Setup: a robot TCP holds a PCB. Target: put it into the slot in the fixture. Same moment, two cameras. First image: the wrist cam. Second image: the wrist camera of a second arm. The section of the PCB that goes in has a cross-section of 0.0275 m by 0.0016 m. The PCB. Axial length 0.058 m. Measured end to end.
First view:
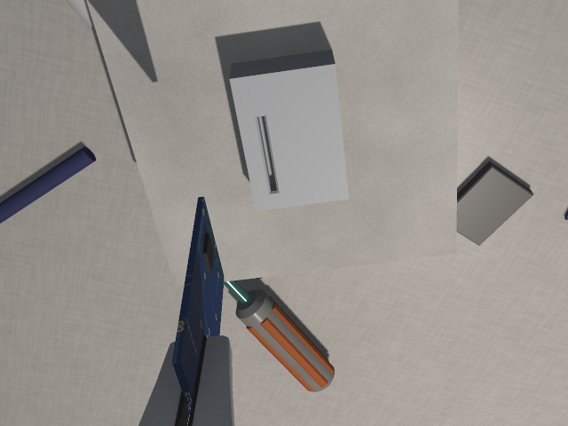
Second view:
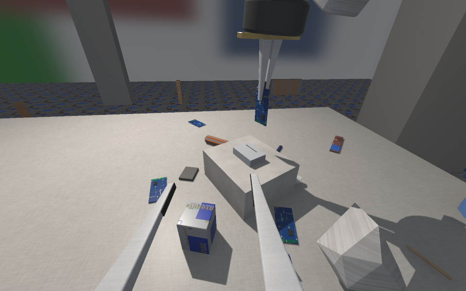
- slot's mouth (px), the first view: [267, 155]
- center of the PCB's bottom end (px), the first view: [211, 238]
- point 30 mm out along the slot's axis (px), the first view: [266, 205]
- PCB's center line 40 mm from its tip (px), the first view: [199, 343]
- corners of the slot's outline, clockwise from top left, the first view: [257, 117], [264, 116], [277, 191], [270, 192]
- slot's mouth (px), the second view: [251, 148]
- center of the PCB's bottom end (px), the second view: [260, 123]
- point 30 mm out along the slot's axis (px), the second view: [252, 132]
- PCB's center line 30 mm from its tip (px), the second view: [261, 106]
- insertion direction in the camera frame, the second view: [-0.02, 0.86, 0.50]
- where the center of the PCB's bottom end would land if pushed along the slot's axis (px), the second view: [258, 145]
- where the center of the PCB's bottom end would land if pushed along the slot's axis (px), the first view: [222, 161]
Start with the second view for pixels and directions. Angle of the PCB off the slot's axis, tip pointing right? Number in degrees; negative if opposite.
1
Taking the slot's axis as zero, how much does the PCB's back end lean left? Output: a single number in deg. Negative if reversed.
1
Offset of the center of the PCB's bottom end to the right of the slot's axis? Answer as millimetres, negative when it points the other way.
11
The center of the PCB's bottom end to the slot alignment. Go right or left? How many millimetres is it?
left, 11 mm
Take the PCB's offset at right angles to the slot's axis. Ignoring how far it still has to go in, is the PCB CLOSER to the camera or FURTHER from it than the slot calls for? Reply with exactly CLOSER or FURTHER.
FURTHER
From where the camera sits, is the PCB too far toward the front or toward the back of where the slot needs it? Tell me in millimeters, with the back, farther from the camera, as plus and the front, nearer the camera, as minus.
+10 mm
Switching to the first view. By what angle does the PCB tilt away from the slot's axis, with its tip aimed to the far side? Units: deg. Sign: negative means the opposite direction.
0
